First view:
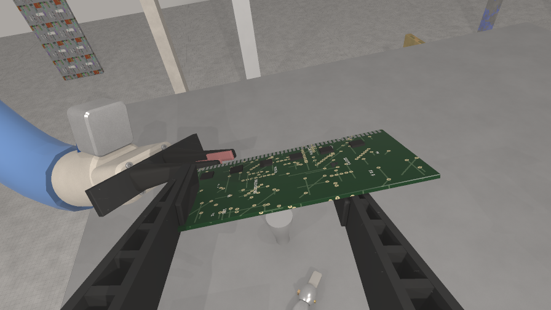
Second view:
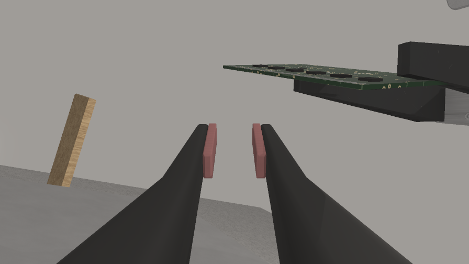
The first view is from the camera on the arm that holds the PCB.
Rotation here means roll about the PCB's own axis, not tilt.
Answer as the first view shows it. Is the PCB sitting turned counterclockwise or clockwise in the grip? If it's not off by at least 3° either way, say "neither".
counterclockwise
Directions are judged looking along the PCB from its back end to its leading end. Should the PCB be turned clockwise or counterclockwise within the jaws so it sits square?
clockwise
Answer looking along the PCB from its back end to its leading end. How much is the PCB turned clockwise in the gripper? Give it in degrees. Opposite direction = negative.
-12
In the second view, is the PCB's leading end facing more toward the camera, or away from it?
toward
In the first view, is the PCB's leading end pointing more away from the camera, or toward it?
away
